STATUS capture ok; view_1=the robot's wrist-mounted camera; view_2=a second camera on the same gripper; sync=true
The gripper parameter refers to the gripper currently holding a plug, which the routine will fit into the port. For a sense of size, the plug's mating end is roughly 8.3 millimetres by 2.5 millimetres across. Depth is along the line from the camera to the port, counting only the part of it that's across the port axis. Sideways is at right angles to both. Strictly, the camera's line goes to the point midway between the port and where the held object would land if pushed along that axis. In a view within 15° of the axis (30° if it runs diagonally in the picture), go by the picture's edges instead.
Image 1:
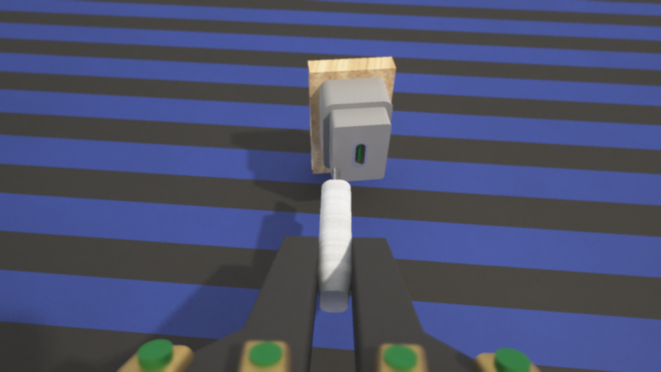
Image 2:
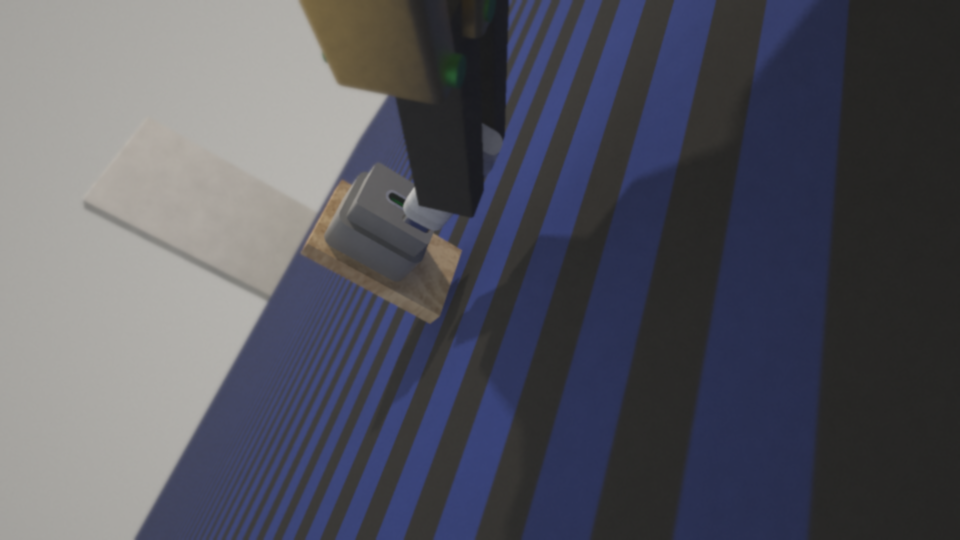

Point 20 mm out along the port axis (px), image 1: (371, 205)
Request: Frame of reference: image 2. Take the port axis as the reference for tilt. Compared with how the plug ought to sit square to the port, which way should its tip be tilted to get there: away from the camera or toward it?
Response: Toward it
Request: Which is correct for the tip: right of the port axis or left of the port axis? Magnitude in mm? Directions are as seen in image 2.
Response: Right, 6.5 mm
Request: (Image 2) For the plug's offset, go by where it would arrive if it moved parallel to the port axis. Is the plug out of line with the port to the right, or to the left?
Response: right
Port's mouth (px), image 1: (360, 154)
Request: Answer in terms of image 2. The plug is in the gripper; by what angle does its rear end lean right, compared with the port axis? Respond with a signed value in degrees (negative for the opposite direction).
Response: -3
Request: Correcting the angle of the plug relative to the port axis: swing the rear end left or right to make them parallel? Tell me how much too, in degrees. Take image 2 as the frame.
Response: Right, 3°
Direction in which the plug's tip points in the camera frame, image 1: [0.02, -0.68, 0.73]
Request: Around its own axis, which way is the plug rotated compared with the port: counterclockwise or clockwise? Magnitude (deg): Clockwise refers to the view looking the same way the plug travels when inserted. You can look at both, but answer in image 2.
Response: 0°
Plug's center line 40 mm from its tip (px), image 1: (334, 290)
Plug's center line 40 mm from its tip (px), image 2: (476, 144)
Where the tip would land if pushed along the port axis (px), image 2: (409, 231)
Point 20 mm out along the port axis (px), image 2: (435, 162)
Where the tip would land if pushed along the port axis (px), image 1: (334, 167)
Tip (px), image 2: (415, 224)
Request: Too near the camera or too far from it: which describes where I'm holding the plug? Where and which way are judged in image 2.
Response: Too near the camera.
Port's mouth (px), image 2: (402, 202)
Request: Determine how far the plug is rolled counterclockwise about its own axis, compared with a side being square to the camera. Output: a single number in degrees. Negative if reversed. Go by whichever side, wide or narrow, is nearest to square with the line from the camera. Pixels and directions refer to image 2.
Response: 11
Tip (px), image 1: (336, 177)
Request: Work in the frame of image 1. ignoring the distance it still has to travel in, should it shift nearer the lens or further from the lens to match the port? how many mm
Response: nearer the lens, 3.5 mm
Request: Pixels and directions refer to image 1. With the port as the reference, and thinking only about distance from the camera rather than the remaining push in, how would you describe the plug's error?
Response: Further from the camera than the target
